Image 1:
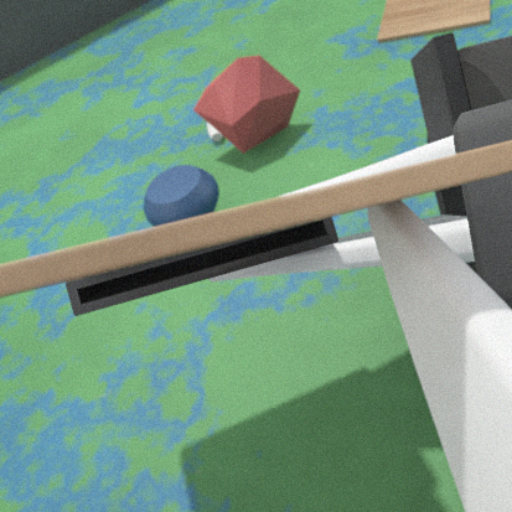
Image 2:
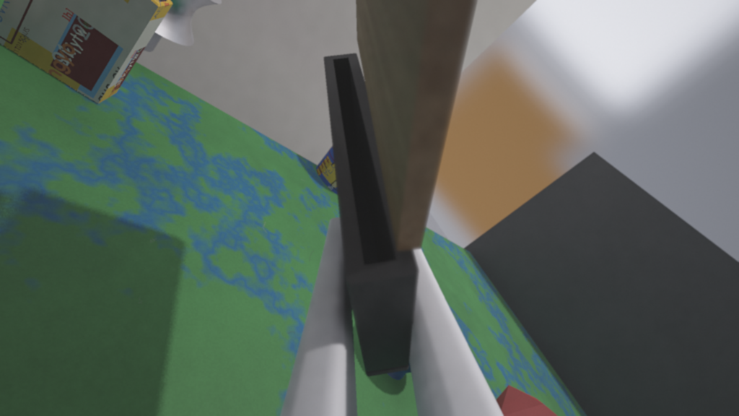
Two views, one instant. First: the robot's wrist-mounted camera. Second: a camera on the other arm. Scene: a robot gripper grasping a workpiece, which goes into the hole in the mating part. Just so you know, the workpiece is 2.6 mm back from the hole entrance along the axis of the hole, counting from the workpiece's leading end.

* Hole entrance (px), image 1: (201, 262)
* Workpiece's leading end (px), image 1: (197, 243)
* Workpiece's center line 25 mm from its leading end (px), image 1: (199, 241)
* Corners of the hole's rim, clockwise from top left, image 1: (76, 289), (322, 219), (327, 235), (81, 304)
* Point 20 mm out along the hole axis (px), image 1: (201, 269)
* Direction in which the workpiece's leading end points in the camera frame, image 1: [-0.03, 0.09, 1.00]
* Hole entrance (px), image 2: (353, 124)
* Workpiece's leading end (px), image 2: (378, 109)
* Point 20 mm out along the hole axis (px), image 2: (341, 8)
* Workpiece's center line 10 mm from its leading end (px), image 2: (379, 56)
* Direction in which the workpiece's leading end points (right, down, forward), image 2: [0.00, 0.65, 0.76]
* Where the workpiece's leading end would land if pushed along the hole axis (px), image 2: (378, 121)
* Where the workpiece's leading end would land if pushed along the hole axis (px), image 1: (197, 243)
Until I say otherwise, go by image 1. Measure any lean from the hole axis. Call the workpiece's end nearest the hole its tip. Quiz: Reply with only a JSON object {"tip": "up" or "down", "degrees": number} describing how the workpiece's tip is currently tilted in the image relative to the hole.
{"tip": "down", "degrees": 4}
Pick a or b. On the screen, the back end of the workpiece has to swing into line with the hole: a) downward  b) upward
a
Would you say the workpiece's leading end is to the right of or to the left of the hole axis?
Left
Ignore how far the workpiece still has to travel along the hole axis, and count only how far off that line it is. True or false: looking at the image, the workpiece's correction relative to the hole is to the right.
True
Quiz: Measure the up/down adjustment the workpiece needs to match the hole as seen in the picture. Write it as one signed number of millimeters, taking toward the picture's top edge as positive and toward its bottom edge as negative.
-4.8 mm
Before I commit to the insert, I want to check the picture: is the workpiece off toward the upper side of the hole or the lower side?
It's off toward the upper side in the picture.
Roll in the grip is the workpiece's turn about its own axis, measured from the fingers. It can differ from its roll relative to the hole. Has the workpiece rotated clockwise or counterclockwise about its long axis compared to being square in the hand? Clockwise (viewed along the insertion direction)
Counterclockwise
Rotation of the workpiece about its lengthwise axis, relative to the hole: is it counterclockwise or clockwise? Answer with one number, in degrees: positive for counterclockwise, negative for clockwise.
-2
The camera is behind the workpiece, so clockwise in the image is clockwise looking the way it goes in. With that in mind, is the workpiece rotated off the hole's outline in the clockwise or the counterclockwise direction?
It's rotated off in the clockwise direction.
